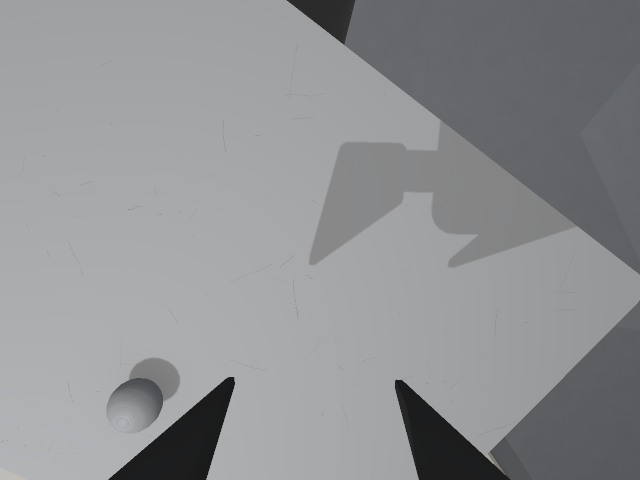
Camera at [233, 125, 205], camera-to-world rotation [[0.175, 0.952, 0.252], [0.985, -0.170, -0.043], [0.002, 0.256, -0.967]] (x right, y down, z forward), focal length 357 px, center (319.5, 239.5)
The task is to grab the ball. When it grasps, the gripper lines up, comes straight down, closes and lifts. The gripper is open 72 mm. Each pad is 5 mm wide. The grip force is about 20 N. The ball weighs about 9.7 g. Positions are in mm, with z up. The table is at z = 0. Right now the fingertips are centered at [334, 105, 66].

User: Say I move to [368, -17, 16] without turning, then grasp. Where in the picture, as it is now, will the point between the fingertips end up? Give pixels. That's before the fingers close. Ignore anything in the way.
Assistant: [133, 407]

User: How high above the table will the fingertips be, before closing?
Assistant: 16 mm

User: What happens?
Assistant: It's held firmly, and lifts cleanly.

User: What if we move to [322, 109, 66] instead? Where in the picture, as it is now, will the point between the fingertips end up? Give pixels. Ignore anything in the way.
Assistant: [319, 357]

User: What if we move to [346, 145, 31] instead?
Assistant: [392, 348]

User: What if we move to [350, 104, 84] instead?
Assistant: [319, 444]

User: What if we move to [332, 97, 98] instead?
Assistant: [292, 436]

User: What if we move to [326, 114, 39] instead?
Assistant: [330, 332]

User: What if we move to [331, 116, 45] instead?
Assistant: [336, 346]

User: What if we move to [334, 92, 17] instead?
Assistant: [293, 331]

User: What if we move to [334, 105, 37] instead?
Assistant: [315, 346]
